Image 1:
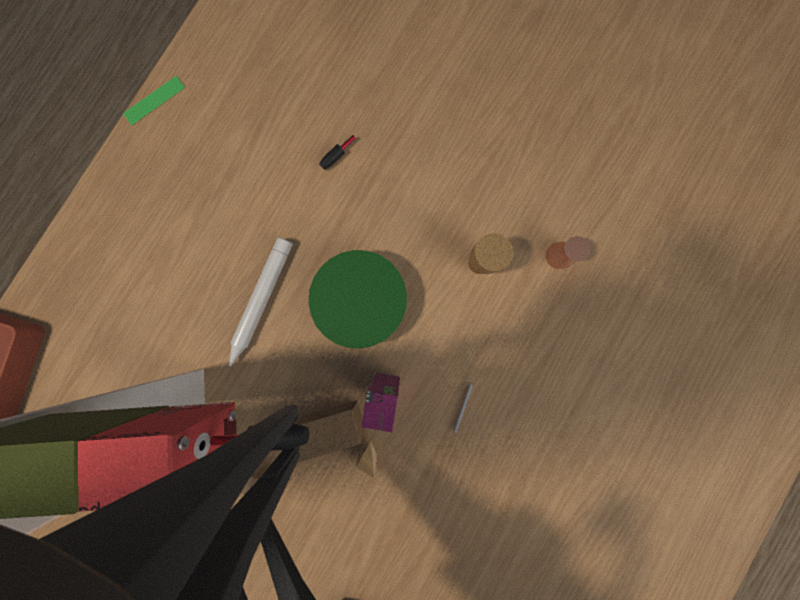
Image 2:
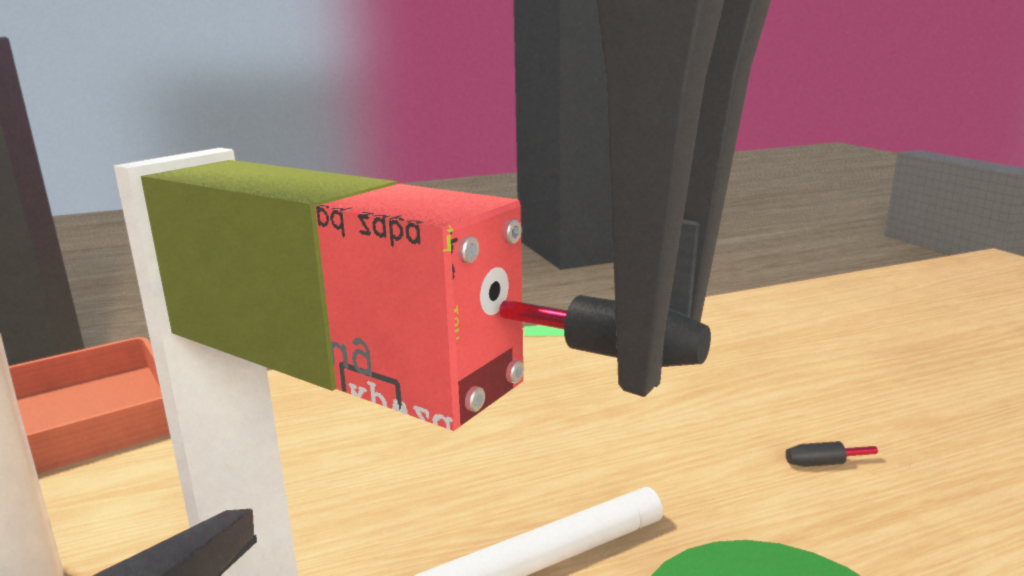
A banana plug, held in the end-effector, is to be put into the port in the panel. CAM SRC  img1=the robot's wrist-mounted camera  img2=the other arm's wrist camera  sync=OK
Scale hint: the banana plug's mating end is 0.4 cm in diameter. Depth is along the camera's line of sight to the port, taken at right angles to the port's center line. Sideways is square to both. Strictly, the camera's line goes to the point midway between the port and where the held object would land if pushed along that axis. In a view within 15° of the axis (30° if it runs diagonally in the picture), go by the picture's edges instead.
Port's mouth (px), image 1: (202, 445)
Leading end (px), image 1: (211, 440)
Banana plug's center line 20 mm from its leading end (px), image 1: (254, 438)
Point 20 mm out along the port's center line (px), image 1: (247, 442)
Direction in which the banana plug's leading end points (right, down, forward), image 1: [-0.99, 0.09, 0.06]
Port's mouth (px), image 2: (494, 291)
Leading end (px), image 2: (502, 308)
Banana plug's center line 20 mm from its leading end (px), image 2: (586, 323)
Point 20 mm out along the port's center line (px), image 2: (577, 309)
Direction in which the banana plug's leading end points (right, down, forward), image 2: [-0.83, -0.13, 0.54]
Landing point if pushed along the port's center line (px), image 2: (496, 307)
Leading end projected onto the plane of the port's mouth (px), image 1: (208, 441)

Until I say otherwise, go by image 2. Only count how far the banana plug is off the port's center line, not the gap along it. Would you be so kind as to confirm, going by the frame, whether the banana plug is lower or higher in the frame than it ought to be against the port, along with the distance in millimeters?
Lower, 3 mm

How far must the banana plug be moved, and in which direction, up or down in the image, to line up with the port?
3 mm up

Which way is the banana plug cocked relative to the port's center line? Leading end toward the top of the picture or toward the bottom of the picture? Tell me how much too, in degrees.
2° down

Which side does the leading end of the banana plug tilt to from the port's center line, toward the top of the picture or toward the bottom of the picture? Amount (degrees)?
2° down

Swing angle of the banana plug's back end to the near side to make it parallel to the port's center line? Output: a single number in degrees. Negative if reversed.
-1

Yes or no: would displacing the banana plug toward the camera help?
Yes

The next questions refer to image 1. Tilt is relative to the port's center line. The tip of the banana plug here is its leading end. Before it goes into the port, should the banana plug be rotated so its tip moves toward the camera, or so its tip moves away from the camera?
It should be rotated so its tip moves toward the camera.

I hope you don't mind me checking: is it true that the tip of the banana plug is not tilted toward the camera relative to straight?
Yes
